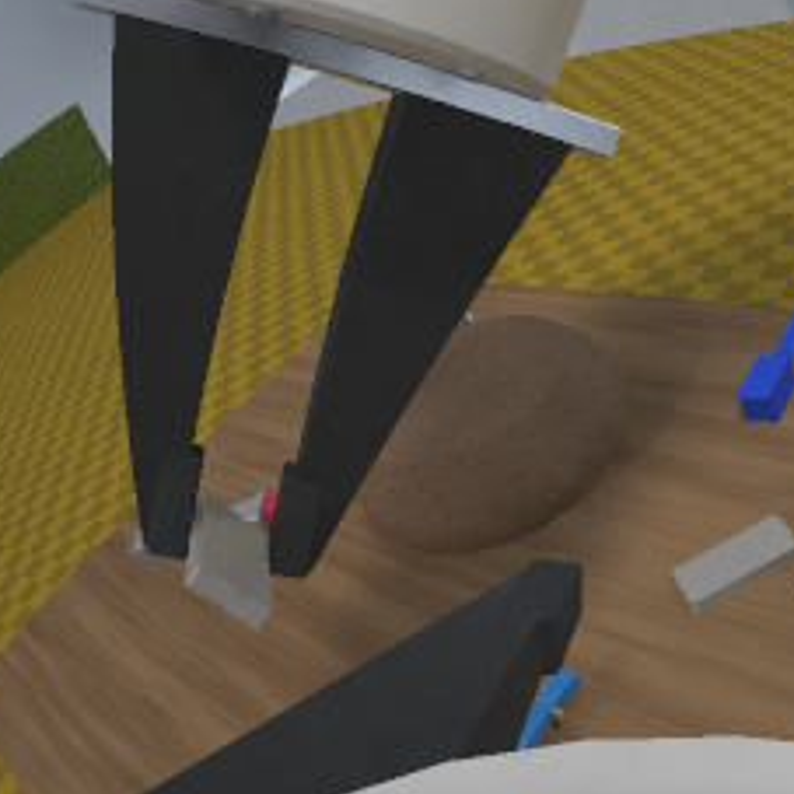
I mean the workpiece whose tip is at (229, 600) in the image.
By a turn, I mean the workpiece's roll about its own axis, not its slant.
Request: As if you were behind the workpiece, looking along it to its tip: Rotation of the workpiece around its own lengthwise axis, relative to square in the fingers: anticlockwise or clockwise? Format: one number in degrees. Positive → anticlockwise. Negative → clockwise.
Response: +26.0
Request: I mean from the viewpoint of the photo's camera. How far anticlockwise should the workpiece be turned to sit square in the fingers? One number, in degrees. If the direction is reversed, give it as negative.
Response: +26.0
